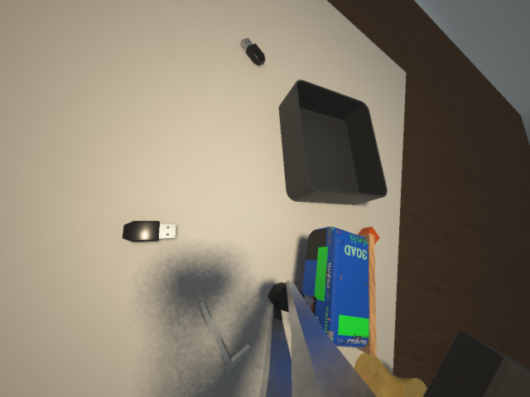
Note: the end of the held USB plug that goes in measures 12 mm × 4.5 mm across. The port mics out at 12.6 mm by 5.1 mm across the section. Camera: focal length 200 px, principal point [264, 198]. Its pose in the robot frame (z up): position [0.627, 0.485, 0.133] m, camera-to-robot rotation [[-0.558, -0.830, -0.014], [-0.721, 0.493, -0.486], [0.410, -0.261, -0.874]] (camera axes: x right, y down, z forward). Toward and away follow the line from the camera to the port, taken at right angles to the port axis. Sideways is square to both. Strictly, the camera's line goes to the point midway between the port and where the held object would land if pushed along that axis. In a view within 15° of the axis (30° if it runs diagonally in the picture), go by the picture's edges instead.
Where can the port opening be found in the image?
[313, 306]
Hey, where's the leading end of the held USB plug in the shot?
[309, 305]
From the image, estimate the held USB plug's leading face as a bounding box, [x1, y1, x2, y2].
[303, 296, 314, 314]
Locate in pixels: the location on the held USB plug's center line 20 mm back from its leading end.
[289, 298]
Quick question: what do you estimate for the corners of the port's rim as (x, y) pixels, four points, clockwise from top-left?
[311, 296], [316, 297], [314, 316], [310, 315]
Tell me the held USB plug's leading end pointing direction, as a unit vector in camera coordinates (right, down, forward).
[0.80, 0.46, 0.38]
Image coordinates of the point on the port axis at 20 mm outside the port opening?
[290, 302]
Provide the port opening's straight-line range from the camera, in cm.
17.4 cm
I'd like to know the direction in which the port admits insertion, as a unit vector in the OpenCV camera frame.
[0.89, 0.30, 0.33]
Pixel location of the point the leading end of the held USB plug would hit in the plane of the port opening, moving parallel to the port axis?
[311, 306]
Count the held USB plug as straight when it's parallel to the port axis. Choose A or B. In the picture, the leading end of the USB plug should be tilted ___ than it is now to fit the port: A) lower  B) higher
B
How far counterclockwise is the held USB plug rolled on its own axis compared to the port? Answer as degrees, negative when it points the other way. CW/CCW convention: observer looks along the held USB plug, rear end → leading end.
-26
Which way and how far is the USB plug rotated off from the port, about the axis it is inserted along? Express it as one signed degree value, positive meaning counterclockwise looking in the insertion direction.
-26°
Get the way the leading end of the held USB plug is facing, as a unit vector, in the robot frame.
[-0.84, -0.53, -0.12]
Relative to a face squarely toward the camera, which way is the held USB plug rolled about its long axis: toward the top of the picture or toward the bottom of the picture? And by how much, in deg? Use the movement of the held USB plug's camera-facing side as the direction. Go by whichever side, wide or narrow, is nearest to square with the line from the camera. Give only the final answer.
Down, 24°
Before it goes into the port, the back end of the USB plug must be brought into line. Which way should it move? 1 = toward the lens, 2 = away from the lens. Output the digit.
2
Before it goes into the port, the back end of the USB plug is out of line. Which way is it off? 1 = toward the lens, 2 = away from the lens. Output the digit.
1
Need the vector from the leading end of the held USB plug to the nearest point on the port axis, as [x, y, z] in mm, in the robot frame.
[0.1, -0.1, 2.1]
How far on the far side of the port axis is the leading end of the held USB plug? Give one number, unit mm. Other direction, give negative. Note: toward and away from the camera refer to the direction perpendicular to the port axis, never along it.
2.1
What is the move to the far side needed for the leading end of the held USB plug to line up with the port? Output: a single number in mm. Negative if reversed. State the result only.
-2.1
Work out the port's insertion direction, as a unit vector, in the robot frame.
[-0.76, -0.66, 0.00]
